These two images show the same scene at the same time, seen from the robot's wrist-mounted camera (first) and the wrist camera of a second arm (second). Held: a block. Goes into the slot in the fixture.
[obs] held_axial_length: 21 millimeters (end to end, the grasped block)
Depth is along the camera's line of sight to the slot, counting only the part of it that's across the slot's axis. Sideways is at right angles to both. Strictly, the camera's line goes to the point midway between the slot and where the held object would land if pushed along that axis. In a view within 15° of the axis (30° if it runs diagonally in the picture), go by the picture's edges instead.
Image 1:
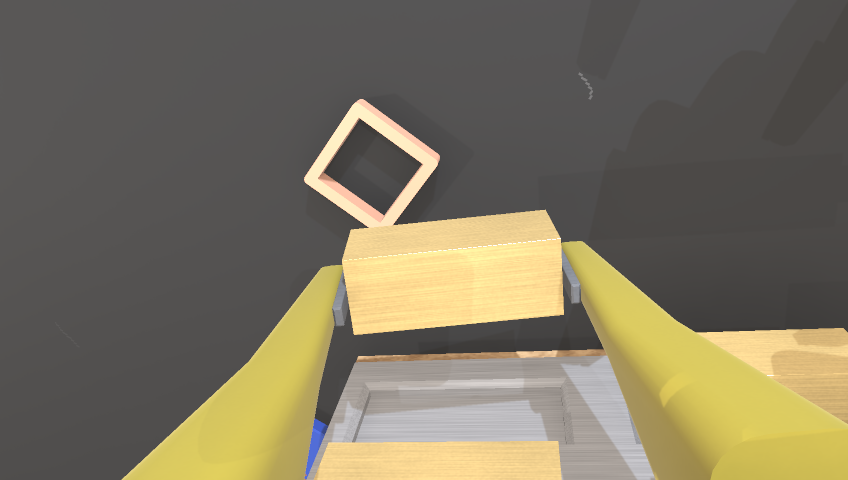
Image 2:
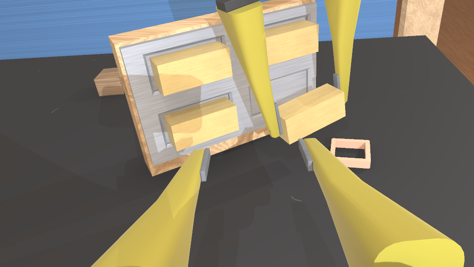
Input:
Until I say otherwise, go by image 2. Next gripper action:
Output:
Twist the block 7.4° clockwise, as seen from its back end. Then guide it straight in.
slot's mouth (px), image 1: (459, 410)
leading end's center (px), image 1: (456, 305)
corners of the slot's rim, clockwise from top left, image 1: (369, 385), (560, 381), (566, 439), (349, 441)
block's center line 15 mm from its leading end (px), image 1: (451, 255)
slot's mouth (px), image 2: (281, 93)
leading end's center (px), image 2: (301, 108)
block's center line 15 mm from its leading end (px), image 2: (312, 115)
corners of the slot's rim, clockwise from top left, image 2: (250, 87), (309, 70), (309, 98), (253, 116)
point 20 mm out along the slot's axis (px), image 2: (293, 101)
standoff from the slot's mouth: 34.4 mm
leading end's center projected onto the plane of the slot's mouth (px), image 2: (279, 93)
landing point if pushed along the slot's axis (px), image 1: (466, 410)
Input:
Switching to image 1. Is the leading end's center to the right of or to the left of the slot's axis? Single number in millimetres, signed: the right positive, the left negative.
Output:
2.3
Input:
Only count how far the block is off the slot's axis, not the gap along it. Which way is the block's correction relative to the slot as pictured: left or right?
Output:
Left
